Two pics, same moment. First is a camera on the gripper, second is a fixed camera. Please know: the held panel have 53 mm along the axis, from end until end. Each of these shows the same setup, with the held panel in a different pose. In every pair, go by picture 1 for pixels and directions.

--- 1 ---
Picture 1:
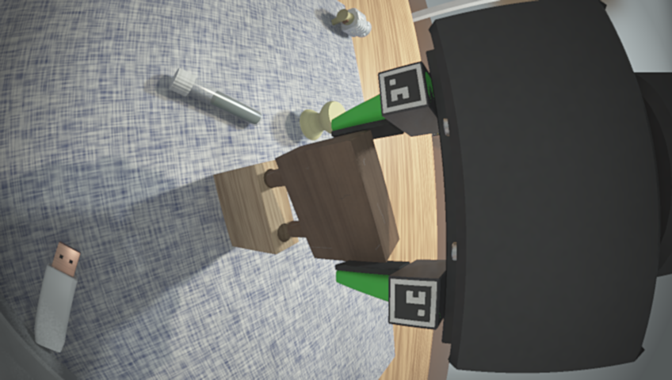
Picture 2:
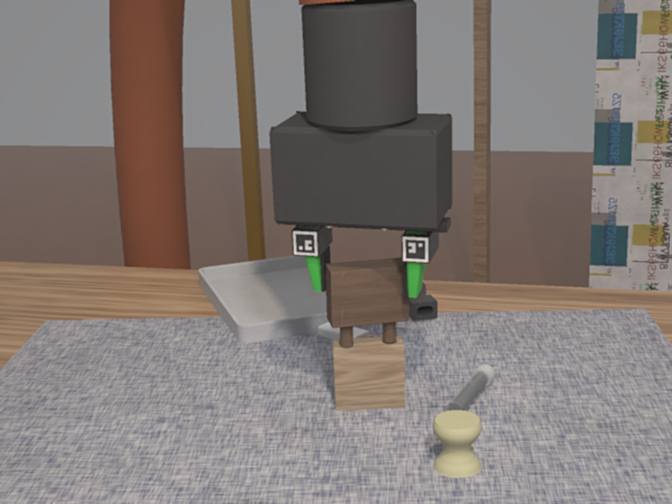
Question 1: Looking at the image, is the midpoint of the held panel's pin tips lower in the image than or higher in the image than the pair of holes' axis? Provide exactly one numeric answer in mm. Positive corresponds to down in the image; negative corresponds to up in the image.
-0.6

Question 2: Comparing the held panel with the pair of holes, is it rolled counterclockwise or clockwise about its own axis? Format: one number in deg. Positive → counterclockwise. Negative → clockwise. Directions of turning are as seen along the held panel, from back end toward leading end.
+10.5

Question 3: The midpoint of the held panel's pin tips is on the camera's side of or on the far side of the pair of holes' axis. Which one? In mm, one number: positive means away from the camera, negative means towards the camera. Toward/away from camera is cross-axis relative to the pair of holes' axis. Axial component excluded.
+2.6

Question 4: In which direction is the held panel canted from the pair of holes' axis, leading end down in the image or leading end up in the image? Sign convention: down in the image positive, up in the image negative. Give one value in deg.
+1.3

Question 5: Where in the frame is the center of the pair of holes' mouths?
[277, 206]

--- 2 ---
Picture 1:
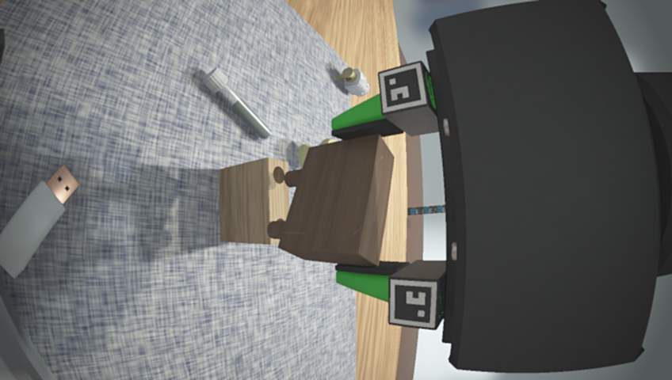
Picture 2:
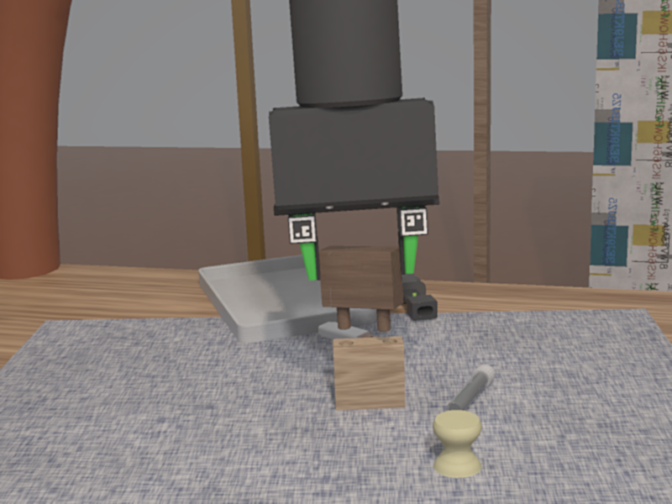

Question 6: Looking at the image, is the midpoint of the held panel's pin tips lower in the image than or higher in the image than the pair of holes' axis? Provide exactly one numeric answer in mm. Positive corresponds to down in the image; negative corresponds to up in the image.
+1.4

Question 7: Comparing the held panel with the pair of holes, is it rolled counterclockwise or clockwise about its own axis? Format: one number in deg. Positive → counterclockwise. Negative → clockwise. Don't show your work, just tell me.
-25.2

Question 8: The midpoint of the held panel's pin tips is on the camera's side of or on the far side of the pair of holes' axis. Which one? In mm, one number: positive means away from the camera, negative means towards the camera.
-6.6

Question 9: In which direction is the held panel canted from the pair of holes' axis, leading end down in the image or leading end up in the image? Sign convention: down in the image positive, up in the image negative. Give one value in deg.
-1.0

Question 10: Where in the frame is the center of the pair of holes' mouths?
[279, 201]

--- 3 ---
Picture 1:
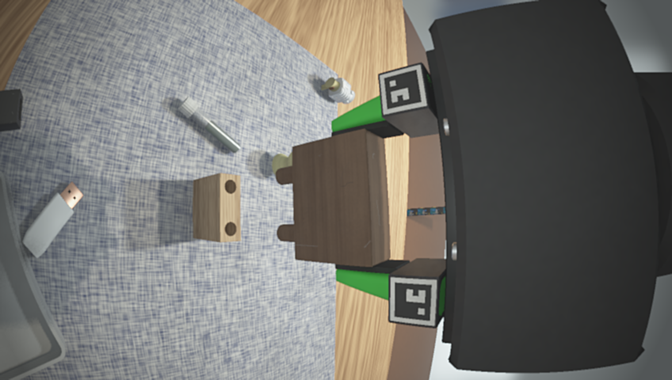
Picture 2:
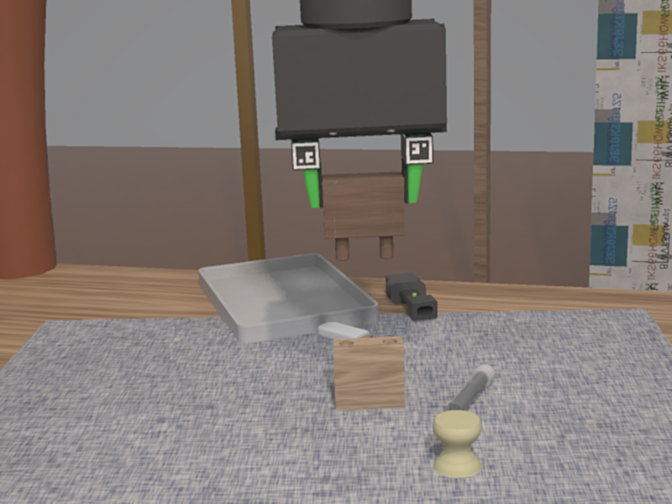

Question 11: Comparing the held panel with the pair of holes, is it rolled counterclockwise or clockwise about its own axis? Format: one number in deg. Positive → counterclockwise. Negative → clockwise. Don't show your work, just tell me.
+0.4

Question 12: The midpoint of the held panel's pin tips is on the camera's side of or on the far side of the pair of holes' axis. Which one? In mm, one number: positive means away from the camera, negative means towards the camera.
-5.1

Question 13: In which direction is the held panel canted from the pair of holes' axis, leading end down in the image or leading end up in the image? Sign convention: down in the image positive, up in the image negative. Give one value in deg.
+0.3

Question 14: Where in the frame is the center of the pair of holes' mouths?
[230, 207]
